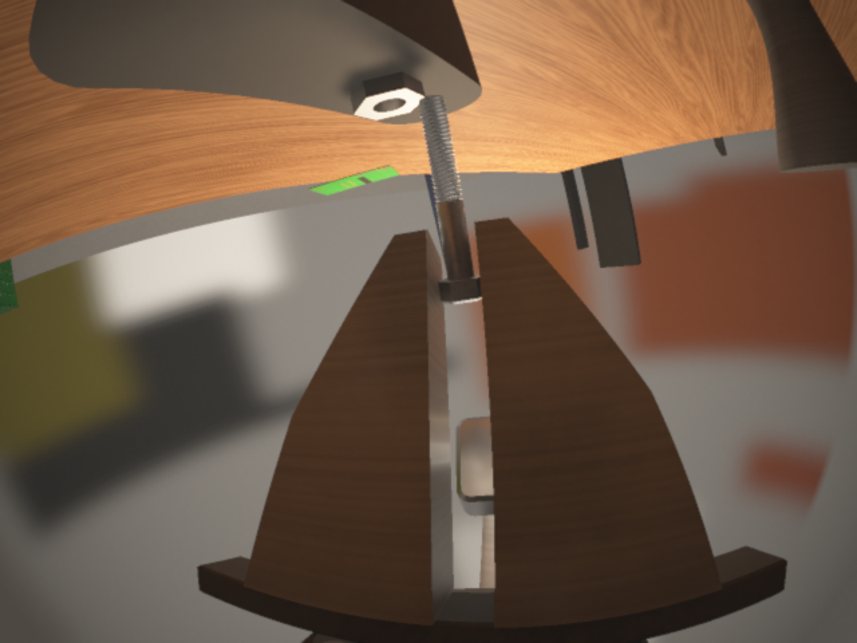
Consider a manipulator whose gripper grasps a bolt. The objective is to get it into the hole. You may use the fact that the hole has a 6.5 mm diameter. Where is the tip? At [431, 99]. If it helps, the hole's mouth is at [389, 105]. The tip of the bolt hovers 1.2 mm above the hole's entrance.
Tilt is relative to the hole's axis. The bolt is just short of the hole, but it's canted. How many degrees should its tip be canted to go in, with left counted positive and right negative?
+3.6°
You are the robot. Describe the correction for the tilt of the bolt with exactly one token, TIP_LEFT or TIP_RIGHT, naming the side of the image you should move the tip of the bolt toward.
TIP_LEFT
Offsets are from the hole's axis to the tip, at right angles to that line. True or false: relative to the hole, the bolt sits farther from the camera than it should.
False
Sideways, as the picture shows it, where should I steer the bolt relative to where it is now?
Further left
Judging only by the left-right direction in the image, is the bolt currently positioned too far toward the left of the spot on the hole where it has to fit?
No
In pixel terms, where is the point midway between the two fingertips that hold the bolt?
[456, 241]
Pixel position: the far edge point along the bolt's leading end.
[431, 104]
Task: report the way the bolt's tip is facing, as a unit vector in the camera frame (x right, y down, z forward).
[-0.16, -0.97, -0.19]
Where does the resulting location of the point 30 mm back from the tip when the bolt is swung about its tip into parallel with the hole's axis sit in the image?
[469, 258]
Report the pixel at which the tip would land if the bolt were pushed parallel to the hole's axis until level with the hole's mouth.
[429, 94]
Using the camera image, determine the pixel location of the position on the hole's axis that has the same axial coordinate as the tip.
[391, 111]
